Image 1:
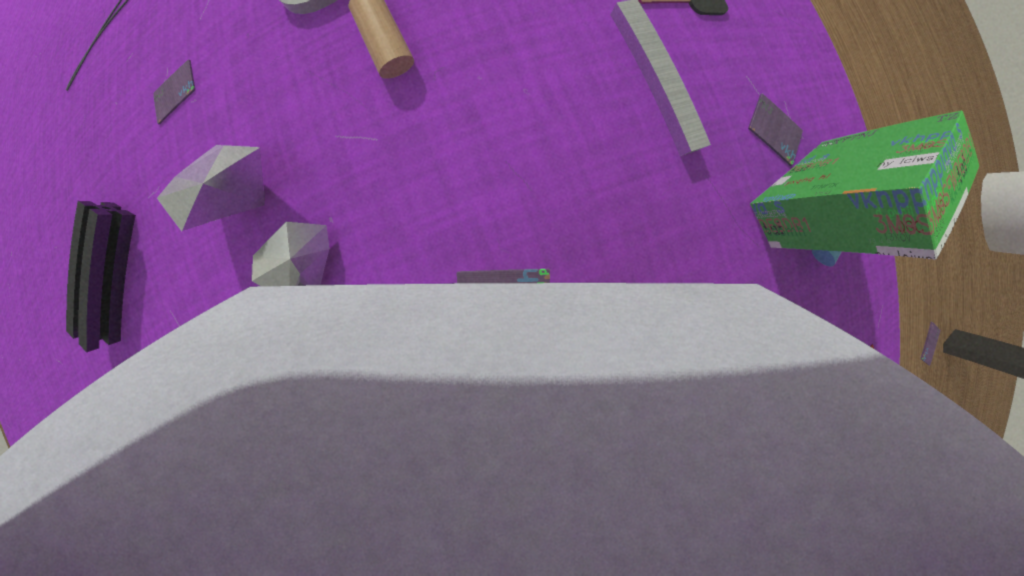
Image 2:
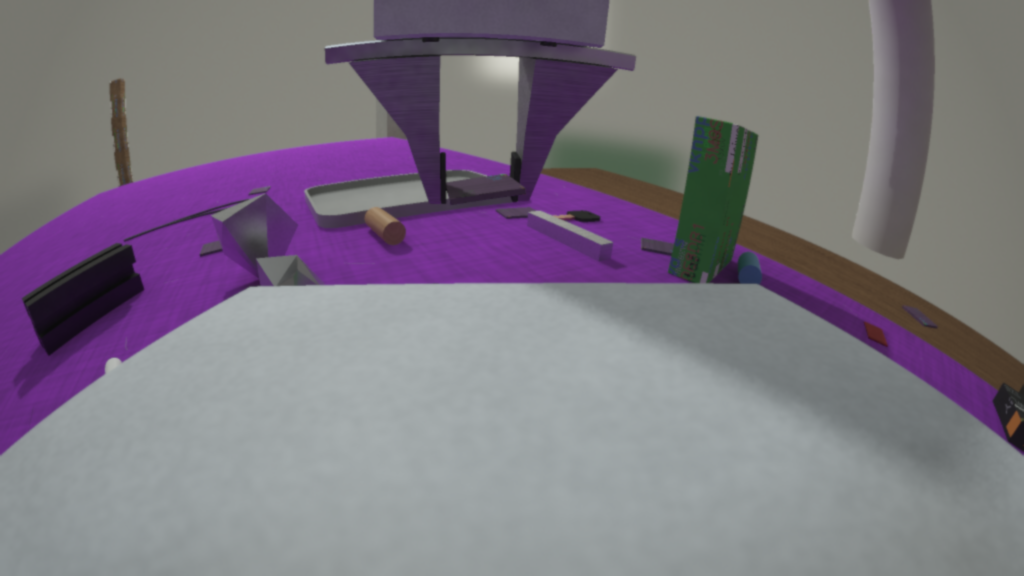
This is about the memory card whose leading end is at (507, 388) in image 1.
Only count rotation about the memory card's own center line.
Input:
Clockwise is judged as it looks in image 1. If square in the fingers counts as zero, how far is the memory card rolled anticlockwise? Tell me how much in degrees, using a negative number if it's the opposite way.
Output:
-7
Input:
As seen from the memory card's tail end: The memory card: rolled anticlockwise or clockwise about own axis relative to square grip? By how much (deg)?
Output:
7 degrees clockwise
